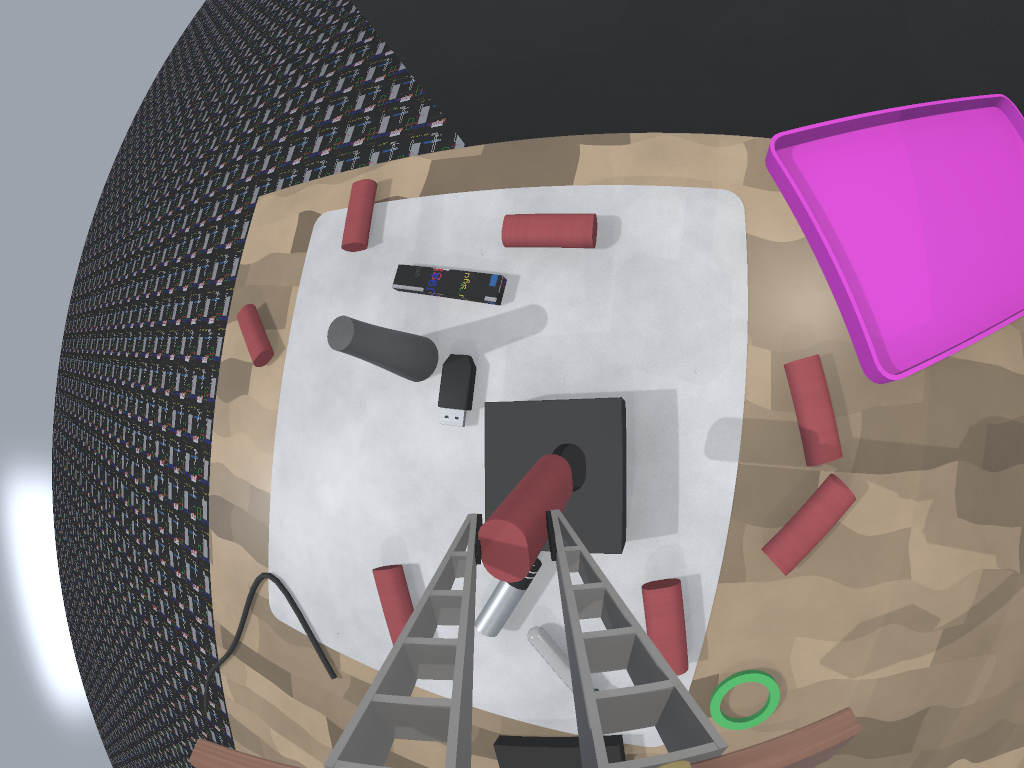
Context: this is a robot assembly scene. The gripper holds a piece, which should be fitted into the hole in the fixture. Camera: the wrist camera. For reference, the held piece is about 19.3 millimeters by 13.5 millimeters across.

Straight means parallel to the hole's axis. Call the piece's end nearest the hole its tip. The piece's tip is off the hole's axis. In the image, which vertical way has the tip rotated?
Up
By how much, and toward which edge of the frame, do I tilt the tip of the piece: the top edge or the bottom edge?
17° toward the bottom edge
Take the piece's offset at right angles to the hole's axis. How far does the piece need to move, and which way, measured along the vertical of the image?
1.5 mm toward the top
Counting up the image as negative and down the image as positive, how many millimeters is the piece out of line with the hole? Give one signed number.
+1.5 mm
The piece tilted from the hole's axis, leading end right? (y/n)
Yes
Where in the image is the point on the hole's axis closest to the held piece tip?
(546, 475)
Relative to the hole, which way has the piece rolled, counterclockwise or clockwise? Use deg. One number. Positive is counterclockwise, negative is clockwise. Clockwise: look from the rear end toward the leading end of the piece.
1
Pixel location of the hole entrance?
(567, 468)
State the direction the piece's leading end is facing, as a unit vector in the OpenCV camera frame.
[0.34, -0.18, 0.92]
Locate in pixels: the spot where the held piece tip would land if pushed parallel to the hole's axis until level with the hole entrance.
(574, 471)
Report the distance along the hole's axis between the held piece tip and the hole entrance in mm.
Can't tell exactly when looking along the axis: probably 22 to 42 mm. A look from the side would help.
